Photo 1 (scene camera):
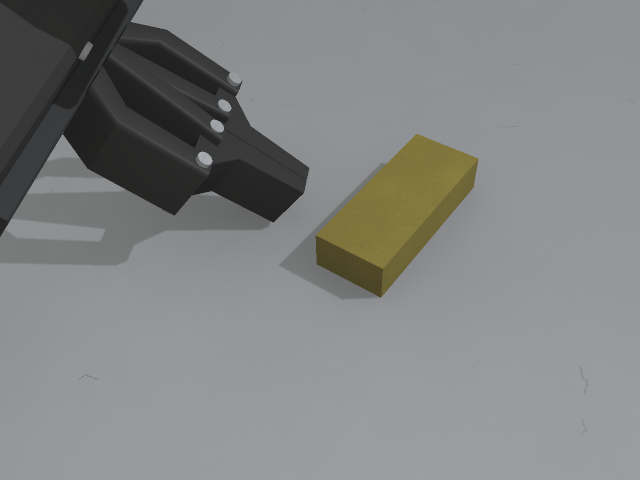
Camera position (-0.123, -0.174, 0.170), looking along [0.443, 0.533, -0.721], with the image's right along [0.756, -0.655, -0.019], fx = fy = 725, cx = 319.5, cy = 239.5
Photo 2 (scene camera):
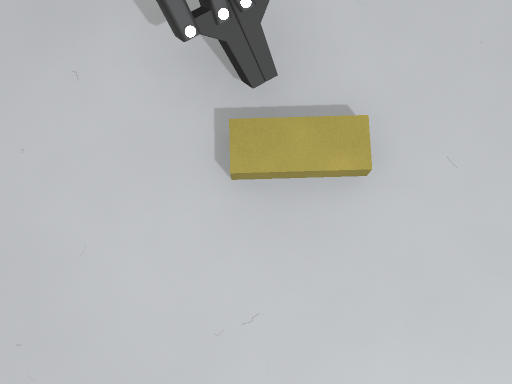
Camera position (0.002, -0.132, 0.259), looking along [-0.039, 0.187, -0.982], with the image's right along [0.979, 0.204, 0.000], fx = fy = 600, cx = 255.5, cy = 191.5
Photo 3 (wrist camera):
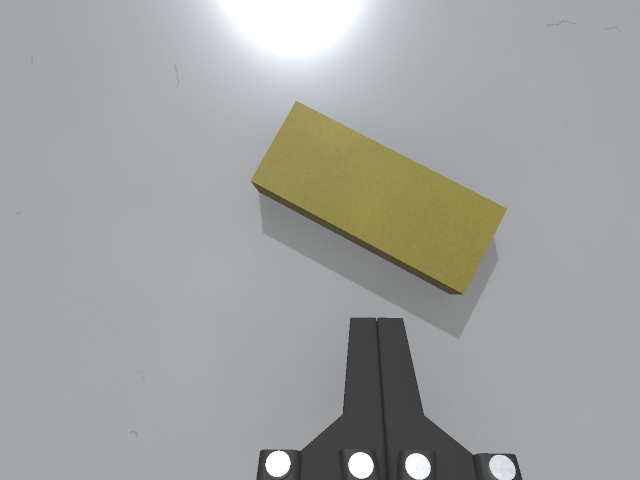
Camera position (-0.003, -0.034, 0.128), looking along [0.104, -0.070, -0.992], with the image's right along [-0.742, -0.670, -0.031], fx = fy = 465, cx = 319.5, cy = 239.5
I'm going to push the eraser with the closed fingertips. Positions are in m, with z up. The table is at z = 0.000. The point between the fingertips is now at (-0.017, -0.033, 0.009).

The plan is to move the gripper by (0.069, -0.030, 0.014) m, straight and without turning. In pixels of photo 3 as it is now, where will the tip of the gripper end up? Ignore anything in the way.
(244, 54)

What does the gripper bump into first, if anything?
The eraser
